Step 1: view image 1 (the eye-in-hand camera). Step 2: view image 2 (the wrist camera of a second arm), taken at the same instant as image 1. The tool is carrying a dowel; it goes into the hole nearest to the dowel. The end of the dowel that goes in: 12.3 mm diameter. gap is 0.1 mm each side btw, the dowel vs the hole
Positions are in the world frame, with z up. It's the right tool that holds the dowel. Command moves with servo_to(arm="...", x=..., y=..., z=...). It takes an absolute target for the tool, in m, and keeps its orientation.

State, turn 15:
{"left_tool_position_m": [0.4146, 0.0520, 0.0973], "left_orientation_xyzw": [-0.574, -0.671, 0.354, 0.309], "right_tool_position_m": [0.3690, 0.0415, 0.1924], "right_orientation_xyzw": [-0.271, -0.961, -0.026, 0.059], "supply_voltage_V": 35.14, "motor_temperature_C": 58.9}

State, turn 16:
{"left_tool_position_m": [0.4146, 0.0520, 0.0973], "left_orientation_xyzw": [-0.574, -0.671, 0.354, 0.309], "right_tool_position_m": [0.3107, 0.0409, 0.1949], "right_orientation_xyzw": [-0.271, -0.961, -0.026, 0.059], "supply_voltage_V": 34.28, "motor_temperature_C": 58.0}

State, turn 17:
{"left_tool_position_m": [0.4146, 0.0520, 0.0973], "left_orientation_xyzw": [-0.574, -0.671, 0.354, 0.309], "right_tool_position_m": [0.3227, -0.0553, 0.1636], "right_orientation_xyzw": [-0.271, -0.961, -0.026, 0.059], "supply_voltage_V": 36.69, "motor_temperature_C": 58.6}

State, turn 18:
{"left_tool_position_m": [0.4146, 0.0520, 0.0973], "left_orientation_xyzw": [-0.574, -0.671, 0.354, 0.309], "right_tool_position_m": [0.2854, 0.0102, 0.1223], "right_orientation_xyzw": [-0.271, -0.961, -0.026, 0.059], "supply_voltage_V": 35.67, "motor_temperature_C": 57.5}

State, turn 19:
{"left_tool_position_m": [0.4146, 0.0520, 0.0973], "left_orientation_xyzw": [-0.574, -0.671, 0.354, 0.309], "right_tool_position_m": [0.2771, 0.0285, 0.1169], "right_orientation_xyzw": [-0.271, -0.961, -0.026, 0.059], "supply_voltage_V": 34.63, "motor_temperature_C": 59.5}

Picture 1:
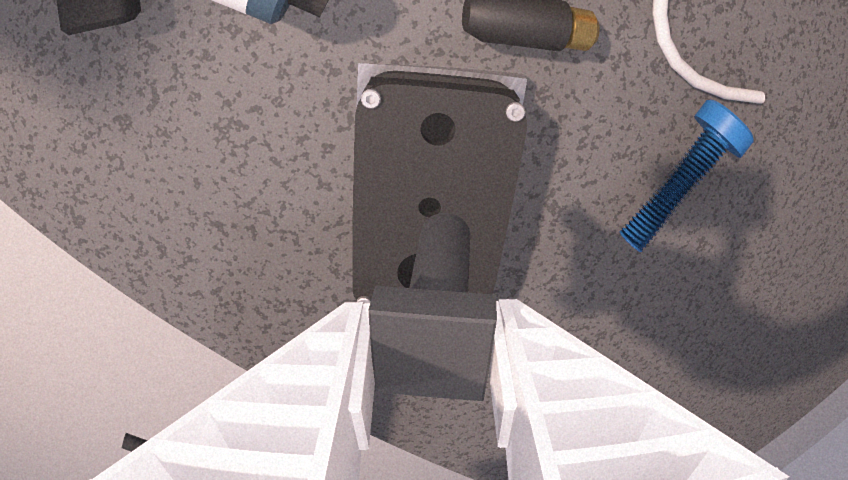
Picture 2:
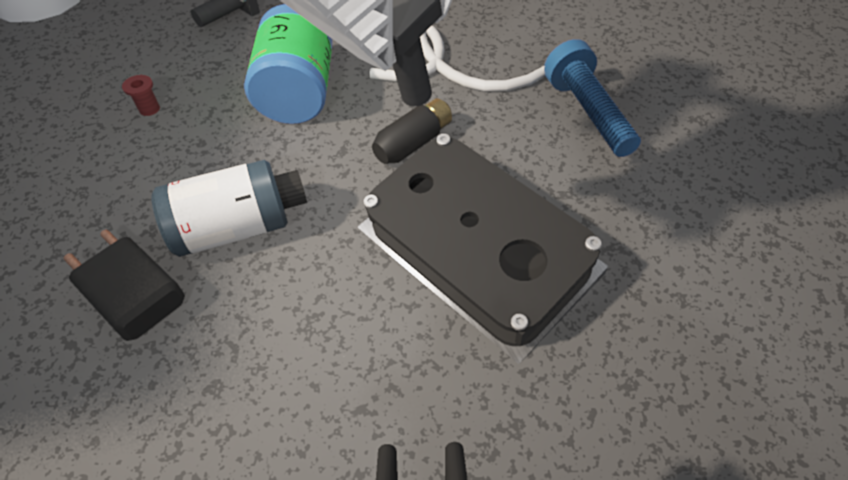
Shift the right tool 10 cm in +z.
servo_to(arm="right", x=0.2771, y=0.0285, z=0.2169)

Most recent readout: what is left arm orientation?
[-0.574, -0.671, 0.354, 0.309]
